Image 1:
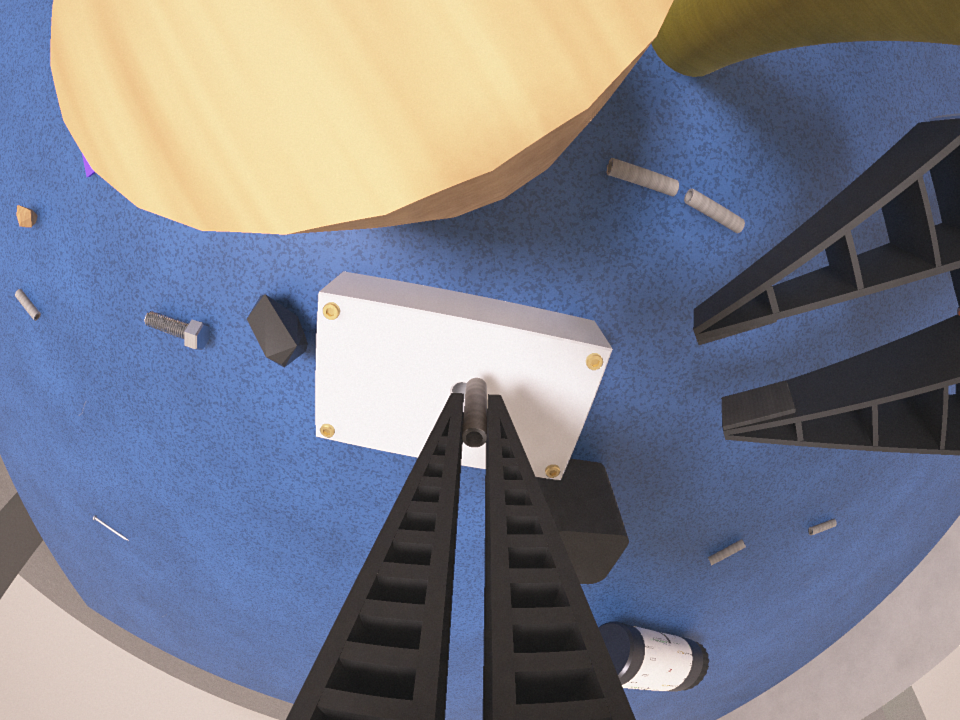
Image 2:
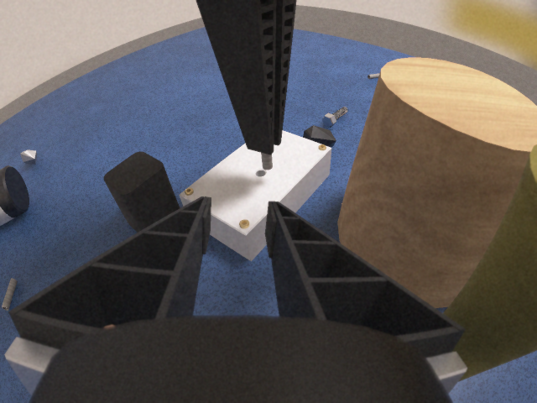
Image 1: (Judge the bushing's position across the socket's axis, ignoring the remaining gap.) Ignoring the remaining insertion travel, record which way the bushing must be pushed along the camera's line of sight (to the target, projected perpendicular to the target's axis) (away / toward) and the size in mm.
Away, 9.5 mm
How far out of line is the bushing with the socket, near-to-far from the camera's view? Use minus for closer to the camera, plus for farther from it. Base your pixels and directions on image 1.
-9.5 mm
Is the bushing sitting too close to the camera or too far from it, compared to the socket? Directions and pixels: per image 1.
Too close
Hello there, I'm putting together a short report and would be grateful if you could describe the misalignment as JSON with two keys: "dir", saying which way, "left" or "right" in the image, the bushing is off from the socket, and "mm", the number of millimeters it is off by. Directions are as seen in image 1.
{"dir": "right", "mm": 4.7}
